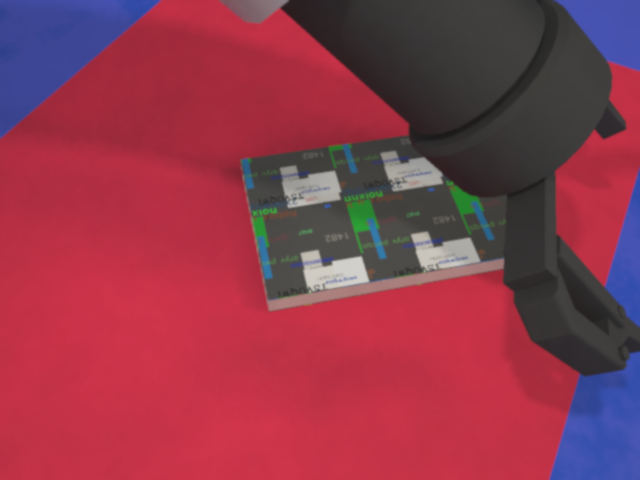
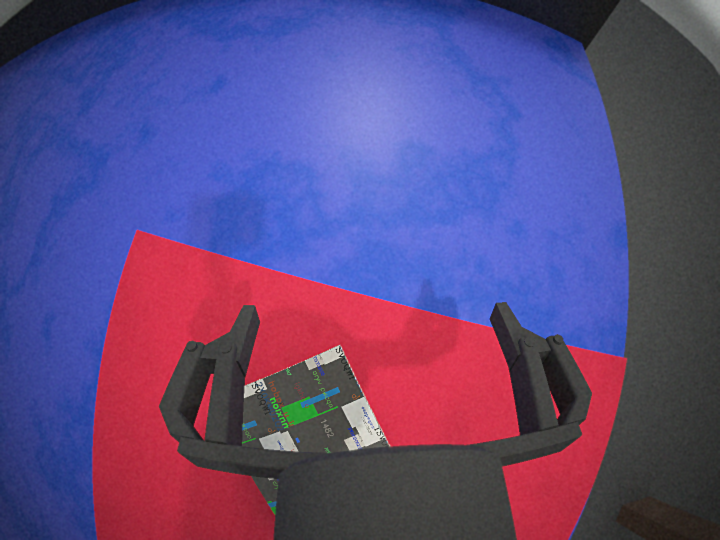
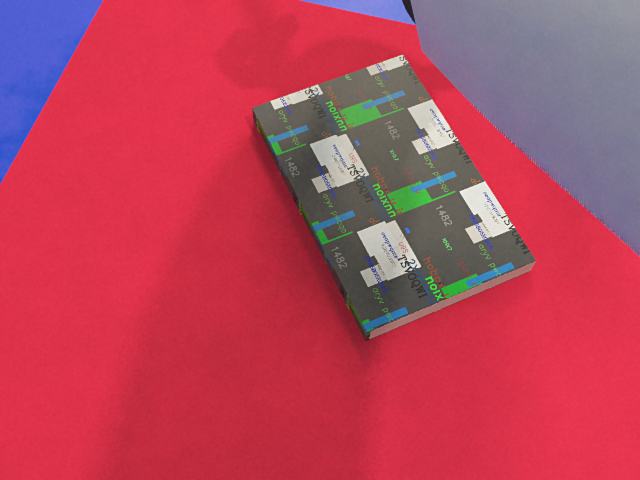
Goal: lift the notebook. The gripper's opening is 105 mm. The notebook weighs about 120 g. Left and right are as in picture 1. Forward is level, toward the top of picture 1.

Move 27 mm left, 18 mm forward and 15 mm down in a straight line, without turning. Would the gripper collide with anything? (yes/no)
no
